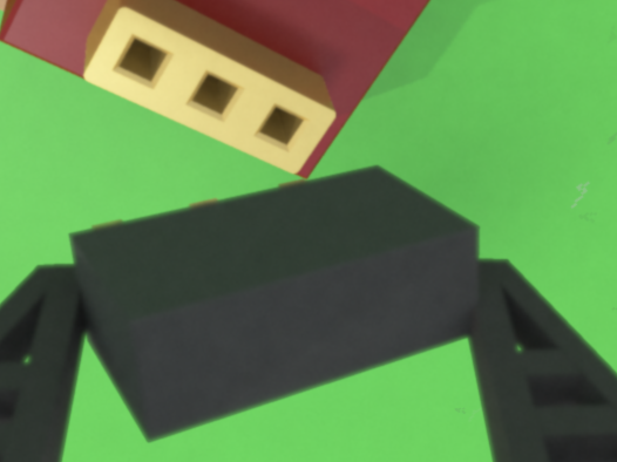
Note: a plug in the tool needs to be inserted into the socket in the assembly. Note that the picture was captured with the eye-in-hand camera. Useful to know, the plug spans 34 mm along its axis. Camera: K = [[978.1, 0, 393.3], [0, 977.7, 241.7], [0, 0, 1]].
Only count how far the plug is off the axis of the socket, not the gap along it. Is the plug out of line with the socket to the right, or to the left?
left
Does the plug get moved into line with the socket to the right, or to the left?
right
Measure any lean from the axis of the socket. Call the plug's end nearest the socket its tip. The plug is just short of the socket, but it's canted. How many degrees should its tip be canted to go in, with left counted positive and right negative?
-18°
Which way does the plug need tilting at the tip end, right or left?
Right
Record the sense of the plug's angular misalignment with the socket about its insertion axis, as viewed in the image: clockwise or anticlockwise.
anticlockwise
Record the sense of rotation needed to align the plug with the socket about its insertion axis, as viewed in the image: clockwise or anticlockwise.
clockwise
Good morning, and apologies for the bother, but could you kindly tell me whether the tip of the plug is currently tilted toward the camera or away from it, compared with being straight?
Away
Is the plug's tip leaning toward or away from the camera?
It's leaning away from the camera.
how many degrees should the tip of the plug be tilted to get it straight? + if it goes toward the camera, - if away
+11°
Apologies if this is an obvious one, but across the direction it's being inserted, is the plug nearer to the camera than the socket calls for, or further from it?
nearer
